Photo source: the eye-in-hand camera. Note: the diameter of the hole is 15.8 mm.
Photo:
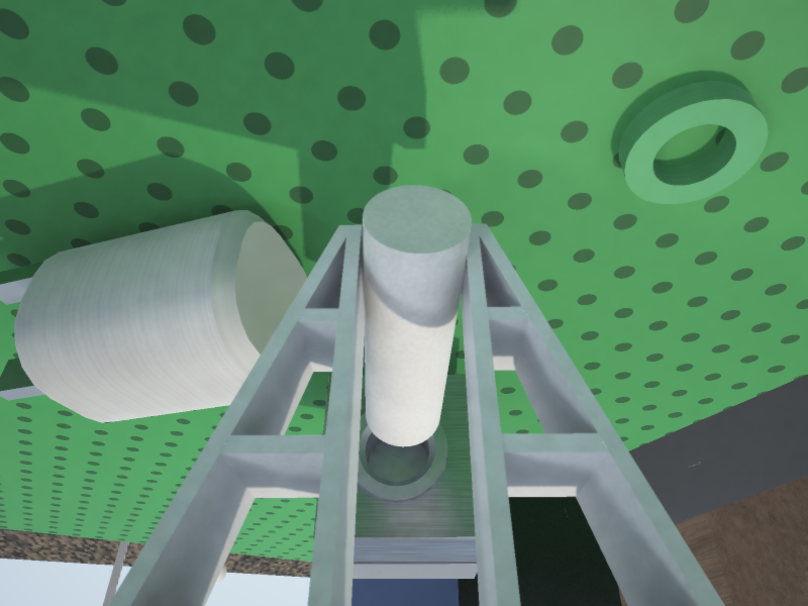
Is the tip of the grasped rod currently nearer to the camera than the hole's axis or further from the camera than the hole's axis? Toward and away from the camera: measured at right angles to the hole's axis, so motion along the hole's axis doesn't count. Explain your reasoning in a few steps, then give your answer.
Tip at (402, 412), hole at (397, 447)
Gap along the axis ≈ 24.9 mm
Pushed straight in, it lands at (405, 456)
Its miss has a component of 9.9 px nearer to the camera
Scale that way ≈ 3.98 px/mm
Offset = 9.9 / 3.98 = 2.5 mm
So: Nearer
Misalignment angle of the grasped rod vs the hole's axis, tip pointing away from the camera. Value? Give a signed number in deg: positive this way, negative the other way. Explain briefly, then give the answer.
If it were straight, the grasped rod would be seen about 25° from end-on
It's seen about 32° from end-on
Its tail end leans 32 - 25 = 7° further from the camera, so its tip points nearer to the camera
So: -7
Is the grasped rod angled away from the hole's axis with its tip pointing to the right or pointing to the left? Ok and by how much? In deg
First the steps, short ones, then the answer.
Tip at (402, 412)
50 mm back along its center line: (417, 221)
If it were straight, that would be at (393, 255)
The difference has a component of 27.2 px to the right
At about 7.24 px/mm, that's 27.2 / 7.24 = 3.8 mm
Its tail end leans asin(3.8 / 50) = 4° that way, so its tip points to the left
So: Left, 4°
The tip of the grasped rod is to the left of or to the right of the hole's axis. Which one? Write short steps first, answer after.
Tip at (402, 412), hole at (397, 447)
Gap along the axis ≈ 24.9 mm
Pushed straight in, it lands at (405, 456)
Its miss has a component of 7.9 px to the right
Scale that way ≈ 4.12 px/mm
Offset = 7.9 / 4.12 = 1.9 mm
So: Right
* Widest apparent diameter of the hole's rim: 65 px
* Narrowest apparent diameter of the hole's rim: 62 px
